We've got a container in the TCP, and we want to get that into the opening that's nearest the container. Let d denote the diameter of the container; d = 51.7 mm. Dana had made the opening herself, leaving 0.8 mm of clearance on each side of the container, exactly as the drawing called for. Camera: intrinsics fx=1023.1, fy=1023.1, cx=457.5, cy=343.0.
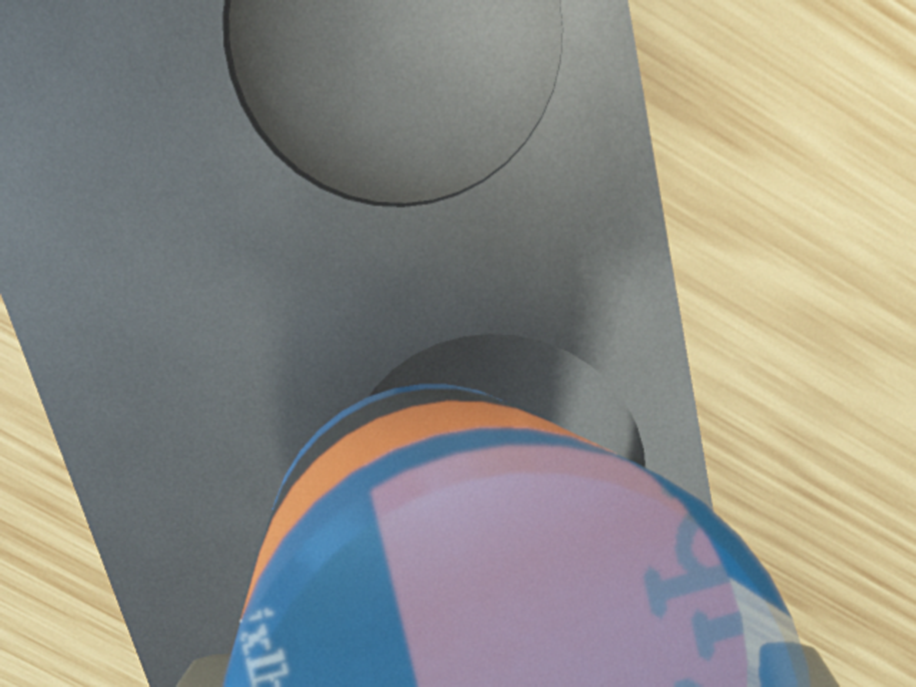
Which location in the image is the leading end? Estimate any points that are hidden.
[430, 541]
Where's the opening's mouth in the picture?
[495, 475]
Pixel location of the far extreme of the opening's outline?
[476, 602]
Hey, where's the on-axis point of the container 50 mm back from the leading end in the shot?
[473, 637]
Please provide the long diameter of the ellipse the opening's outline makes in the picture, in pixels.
298 px
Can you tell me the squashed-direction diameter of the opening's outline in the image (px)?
268 px
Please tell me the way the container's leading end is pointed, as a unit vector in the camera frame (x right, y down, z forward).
[-0.13, -0.03, 0.99]
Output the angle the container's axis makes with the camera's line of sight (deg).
13.7°
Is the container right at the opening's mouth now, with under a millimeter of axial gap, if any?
No
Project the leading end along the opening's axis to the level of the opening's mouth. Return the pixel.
[440, 488]
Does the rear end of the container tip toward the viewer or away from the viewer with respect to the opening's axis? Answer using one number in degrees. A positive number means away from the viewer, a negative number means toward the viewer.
-18.8
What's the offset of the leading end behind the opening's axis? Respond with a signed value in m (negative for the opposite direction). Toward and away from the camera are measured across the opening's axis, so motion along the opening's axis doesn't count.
+0.0041
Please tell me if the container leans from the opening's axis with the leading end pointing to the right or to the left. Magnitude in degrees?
Left, 9.0°
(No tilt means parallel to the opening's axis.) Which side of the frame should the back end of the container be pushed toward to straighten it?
Left
